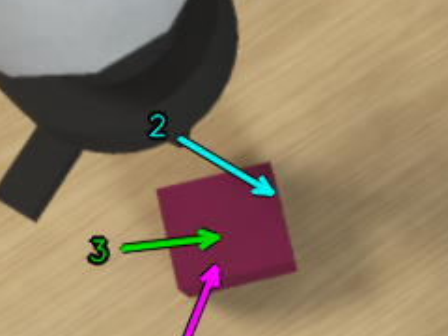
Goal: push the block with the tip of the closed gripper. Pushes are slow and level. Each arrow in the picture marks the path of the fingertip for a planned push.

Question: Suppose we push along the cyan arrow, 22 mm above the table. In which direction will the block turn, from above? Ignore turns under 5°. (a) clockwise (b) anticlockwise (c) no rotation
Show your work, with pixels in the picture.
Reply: The push goes from [180, 138] to [270, 192].
In the picture, it goes mostly right.
The center of mass is at [228, 231].
The push's line passes above the center of mass.
Pushing right, above the center of mass, turns it clockwise.
Answer: a
